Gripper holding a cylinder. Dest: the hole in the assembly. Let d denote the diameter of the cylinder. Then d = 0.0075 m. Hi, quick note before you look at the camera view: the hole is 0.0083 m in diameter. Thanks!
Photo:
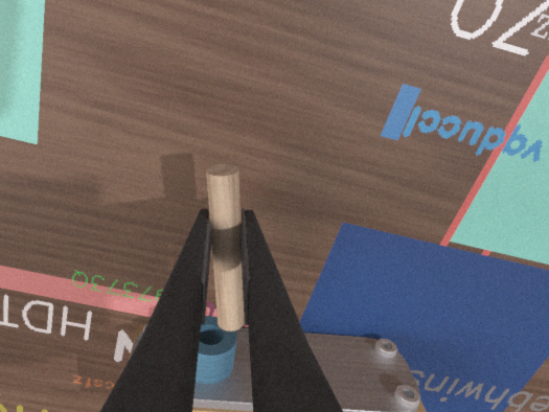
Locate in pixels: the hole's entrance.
[209, 334]

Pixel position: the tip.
[230, 321]

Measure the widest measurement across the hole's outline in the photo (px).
28 px

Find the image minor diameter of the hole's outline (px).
20 px

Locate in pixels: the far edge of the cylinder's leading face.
[231, 312]

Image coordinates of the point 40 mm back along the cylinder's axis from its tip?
[223, 191]

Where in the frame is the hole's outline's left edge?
[195, 332]

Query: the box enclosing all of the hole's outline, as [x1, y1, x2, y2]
[195, 324, 223, 344]

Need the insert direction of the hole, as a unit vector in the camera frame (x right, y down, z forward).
[-0.10, 0.88, 0.46]

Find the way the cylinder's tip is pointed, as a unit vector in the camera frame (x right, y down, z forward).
[0.05, 0.89, 0.46]

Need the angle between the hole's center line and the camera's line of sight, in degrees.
47 degrees

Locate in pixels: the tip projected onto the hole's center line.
[211, 314]

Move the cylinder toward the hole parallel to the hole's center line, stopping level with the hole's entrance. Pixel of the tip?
[228, 341]

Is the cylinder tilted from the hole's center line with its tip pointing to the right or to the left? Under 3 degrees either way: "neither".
right

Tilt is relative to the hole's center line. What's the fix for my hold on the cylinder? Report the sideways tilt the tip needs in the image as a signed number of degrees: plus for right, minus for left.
-8°

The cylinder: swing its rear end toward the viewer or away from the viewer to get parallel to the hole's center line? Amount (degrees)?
away, 1 degree

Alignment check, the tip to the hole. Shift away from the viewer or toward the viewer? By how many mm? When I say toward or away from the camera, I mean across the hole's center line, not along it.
away, 2.1 mm
